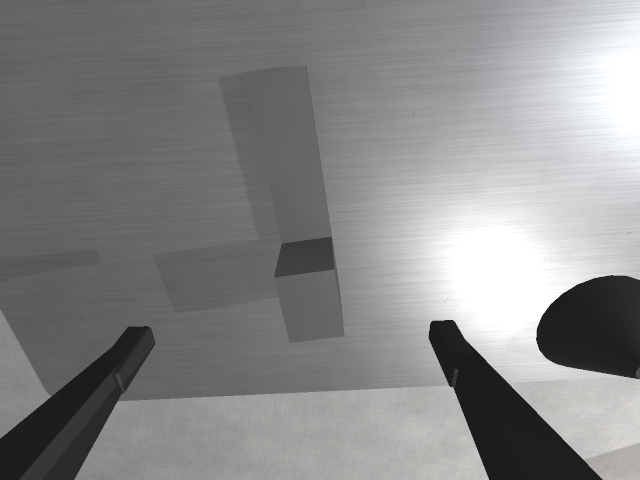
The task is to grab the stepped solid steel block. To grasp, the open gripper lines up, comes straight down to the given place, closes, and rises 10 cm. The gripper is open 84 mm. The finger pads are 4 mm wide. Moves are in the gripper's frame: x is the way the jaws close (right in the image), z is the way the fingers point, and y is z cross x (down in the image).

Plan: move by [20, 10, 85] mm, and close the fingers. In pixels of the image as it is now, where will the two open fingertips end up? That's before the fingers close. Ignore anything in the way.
[264, 244] and [417, 240]

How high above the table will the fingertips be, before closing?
10 mm

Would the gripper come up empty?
No.

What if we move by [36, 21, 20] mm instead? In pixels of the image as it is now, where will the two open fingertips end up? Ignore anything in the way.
[282, 339] and [500, 335]

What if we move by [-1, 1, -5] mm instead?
[143, 349] and [430, 343]
